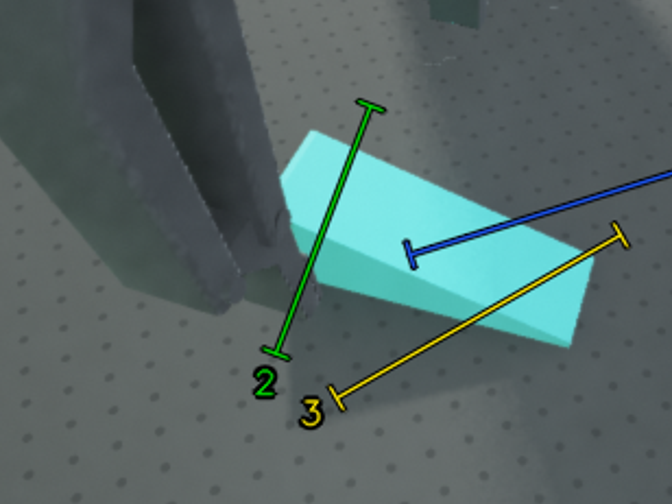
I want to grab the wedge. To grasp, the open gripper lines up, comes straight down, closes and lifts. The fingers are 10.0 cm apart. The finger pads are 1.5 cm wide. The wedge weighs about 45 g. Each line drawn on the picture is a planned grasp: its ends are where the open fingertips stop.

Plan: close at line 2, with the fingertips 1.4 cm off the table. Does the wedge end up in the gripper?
Yes.
